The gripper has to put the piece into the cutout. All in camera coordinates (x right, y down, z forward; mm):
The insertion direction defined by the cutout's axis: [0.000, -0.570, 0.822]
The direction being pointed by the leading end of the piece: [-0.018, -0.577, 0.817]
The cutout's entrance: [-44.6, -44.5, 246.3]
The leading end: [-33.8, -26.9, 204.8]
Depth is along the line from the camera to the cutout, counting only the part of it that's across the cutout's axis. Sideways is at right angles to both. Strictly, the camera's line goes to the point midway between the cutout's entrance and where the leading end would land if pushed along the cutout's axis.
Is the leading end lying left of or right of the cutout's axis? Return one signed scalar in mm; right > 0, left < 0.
6.7
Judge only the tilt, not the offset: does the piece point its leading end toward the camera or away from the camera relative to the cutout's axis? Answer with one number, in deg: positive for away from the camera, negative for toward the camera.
0
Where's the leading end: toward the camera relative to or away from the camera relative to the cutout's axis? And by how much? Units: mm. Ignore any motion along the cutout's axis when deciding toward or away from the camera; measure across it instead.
toward, 12.5 mm
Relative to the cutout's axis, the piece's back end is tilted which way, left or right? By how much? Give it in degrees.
right, 1°
